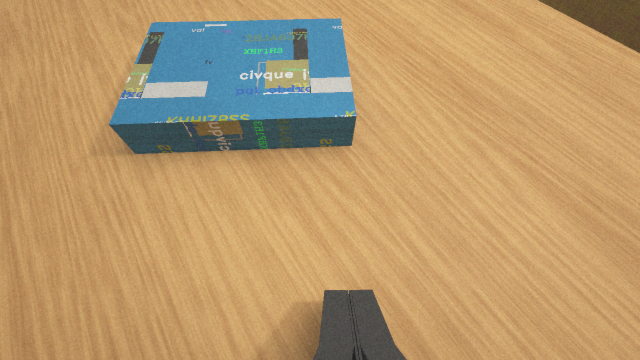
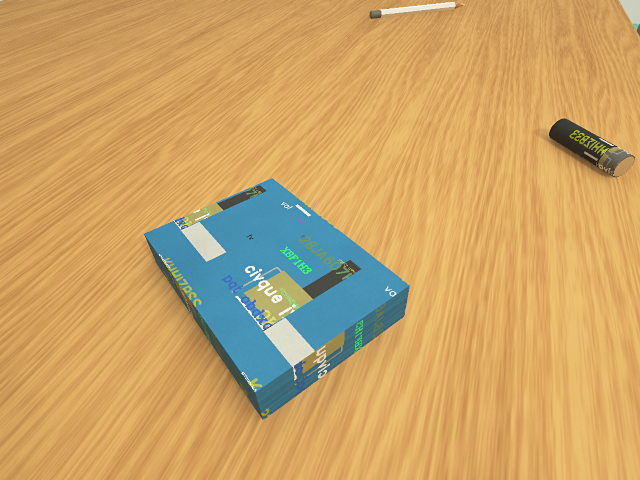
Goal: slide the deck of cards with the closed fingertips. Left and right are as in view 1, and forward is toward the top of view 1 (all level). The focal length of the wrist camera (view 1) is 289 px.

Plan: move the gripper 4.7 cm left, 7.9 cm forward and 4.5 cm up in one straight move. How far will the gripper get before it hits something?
All the way

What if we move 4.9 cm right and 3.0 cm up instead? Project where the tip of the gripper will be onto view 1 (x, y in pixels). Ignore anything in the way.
(576, 286)
